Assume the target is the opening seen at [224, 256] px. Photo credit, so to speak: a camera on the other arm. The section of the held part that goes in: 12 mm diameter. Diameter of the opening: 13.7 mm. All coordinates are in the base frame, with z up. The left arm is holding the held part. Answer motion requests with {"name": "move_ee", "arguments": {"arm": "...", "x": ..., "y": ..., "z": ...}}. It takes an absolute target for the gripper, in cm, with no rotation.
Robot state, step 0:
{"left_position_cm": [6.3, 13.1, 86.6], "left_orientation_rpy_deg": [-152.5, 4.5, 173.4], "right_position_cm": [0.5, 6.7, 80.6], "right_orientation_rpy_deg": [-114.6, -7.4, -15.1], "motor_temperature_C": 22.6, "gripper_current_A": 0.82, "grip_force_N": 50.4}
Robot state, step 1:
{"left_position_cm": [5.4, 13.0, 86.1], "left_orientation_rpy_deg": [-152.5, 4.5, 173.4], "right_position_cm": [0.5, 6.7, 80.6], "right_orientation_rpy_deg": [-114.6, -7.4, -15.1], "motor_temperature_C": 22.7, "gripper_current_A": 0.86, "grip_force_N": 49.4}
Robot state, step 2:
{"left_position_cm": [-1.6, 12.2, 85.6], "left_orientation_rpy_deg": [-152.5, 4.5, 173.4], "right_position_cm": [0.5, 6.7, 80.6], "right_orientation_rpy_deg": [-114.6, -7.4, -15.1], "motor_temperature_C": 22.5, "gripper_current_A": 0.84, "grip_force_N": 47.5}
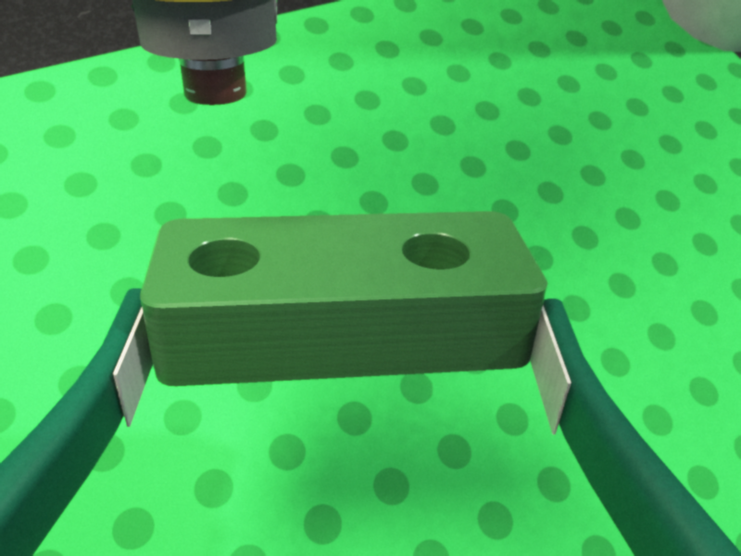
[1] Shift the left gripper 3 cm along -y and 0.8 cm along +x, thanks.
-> {"name": "move_ee", "arguments": {"arm": "left", "x": -0.8, "y": 9.2, "z": 85.6}}
